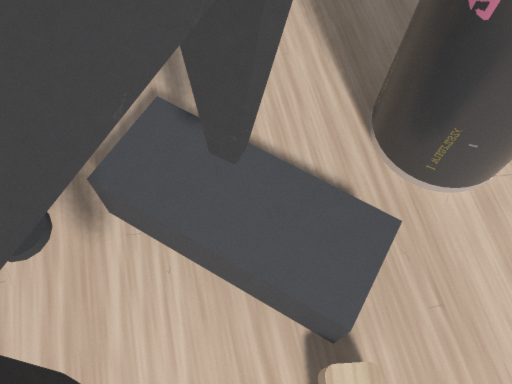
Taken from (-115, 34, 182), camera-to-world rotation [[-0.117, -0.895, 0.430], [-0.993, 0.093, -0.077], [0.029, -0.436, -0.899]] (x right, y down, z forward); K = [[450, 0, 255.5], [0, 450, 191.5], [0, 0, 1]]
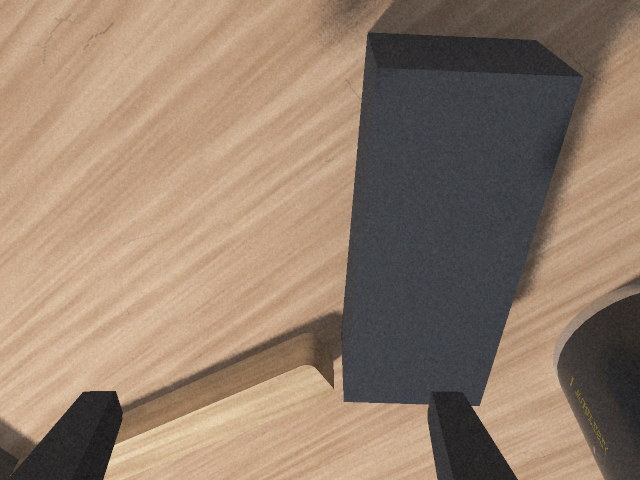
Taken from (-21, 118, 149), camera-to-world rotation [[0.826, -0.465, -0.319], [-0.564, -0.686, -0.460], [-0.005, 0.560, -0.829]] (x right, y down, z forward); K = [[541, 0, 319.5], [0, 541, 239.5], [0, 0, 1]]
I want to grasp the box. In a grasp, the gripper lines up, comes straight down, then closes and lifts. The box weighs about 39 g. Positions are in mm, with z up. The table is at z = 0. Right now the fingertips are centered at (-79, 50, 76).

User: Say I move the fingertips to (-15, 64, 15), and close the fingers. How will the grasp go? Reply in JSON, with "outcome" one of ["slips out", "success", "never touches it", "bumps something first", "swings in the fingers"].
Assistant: {"outcome": "success"}
